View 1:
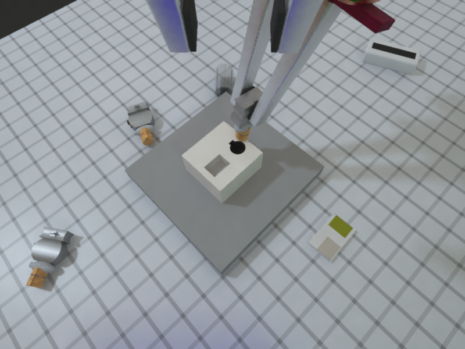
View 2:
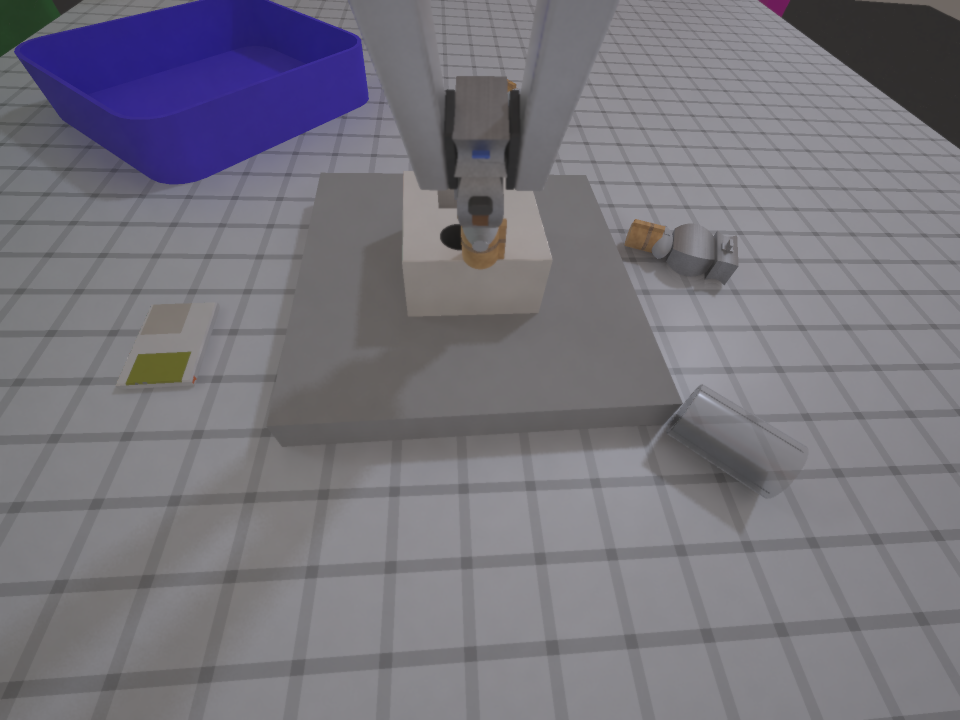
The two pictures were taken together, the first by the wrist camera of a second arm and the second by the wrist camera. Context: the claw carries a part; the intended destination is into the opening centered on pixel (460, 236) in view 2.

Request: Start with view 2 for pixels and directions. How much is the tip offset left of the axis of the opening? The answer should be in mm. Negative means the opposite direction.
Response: -7.4
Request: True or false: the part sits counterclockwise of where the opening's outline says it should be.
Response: False.
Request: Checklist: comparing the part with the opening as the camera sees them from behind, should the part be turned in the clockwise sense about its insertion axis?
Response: No
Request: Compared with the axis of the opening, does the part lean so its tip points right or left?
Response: Right
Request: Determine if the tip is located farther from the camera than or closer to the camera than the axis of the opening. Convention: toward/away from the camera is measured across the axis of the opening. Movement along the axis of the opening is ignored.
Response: Closer
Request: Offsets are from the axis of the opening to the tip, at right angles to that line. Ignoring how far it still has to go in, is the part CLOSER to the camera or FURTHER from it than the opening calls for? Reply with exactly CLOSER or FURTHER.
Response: CLOSER
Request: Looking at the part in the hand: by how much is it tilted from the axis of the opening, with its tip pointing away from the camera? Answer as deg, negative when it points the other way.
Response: 8
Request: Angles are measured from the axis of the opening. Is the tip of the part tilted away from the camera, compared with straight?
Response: Yes
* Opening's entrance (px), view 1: [237, 147]
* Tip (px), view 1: [241, 135]
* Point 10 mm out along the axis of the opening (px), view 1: [237, 141]
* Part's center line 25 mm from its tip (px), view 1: [245, 119]
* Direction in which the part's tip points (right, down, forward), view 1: [-0.11, 0.48, 0.87]
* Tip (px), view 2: [480, 255]
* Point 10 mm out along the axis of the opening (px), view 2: [461, 213]
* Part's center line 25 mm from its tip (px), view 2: [480, 198]
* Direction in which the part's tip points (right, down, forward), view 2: [0.00, 0.47, 0.88]
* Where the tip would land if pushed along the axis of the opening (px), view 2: [480, 258]
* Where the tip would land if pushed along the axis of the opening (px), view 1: [241, 136]
